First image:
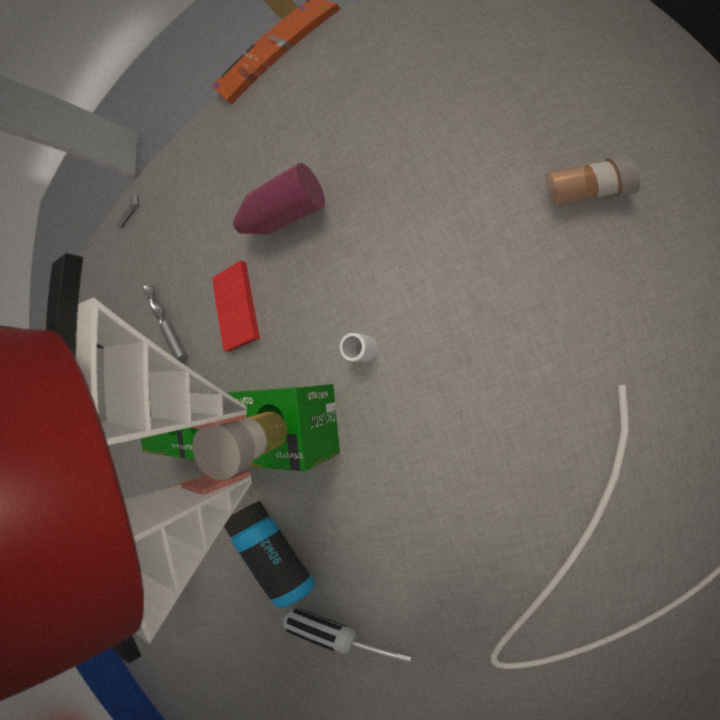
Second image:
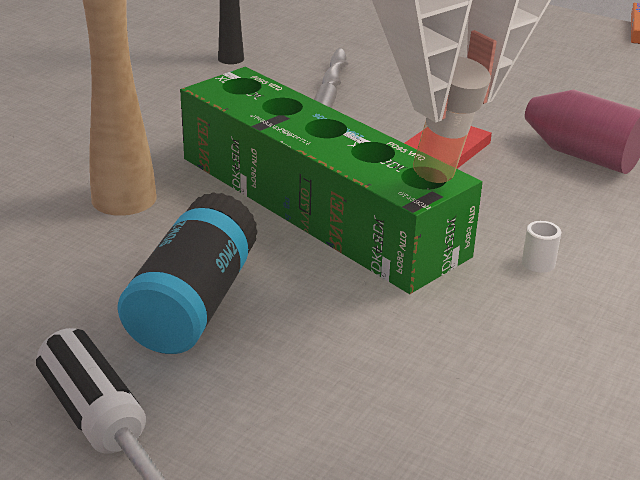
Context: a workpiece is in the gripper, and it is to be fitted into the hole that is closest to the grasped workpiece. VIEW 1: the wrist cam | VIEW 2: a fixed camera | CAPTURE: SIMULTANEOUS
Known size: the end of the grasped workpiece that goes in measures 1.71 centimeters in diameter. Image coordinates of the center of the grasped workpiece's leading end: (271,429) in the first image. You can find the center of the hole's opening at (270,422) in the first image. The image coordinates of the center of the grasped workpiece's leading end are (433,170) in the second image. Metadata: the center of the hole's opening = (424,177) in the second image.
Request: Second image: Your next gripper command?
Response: Swing the workpiece's rear end 9.3° left and 9.2° away from the camera, pivoting on its tip. Shift the workpiece 3.4 mm left and 5.5 mm away from the camera. Then guide it straight in.
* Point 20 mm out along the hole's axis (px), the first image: (243,428)
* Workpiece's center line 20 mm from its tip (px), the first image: (251,437)
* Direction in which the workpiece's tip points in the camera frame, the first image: [0.18, 0.01, 0.98]
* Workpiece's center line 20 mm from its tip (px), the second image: (445,131)
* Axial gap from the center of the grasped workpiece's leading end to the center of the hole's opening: 6.9 mm
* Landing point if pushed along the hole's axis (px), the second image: (431,185)
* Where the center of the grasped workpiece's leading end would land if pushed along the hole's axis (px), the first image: (280,427)

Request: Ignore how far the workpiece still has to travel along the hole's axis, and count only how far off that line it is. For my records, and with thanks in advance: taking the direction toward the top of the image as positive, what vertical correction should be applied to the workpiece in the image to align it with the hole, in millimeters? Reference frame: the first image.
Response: +3.2 mm

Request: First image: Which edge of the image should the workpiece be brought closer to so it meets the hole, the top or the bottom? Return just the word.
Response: top
